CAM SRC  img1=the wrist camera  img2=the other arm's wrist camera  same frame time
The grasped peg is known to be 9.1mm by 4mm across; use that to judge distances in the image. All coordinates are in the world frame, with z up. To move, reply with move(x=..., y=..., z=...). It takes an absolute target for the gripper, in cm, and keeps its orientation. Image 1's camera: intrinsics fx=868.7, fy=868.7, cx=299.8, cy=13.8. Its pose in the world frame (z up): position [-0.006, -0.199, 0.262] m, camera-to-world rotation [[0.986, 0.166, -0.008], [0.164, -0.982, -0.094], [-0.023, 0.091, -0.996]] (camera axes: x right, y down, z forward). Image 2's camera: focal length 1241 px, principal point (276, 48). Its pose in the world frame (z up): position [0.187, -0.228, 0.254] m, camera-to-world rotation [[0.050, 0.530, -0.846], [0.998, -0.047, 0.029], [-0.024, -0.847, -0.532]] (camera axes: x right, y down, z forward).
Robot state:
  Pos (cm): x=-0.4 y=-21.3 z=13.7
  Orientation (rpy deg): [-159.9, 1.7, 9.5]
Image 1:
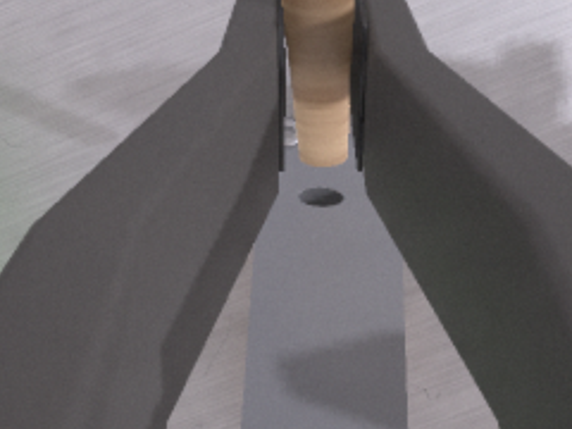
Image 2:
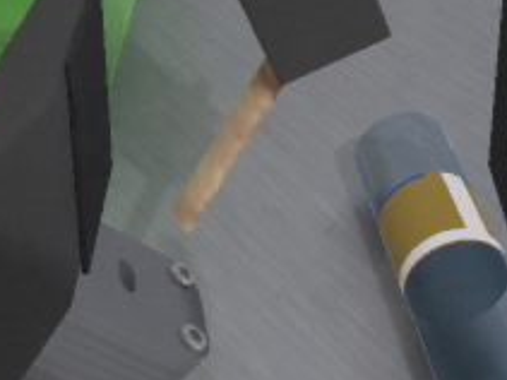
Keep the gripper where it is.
move(x=-0.4, y=-21.3, z=13.7)
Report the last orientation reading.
[-159.9, 1.7, 9.5]
